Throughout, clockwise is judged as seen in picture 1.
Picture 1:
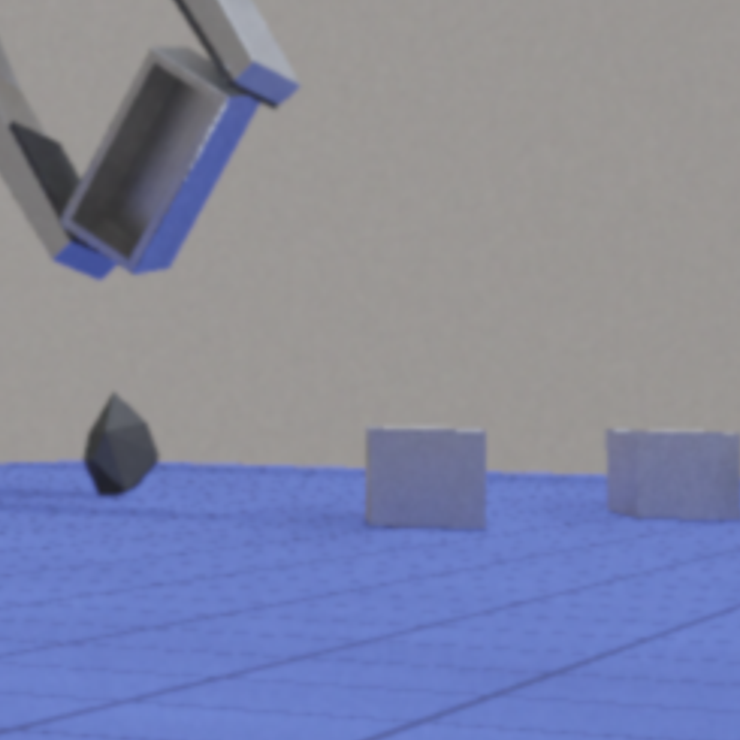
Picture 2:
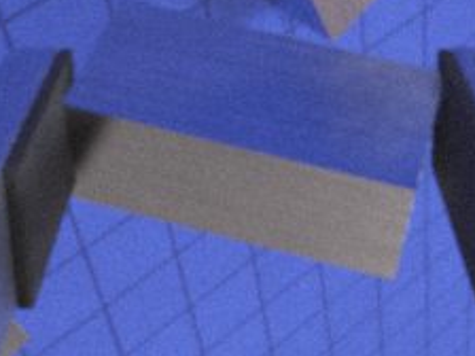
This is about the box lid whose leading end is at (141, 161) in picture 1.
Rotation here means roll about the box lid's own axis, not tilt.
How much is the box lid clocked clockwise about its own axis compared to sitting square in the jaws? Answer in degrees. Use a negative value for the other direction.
-16
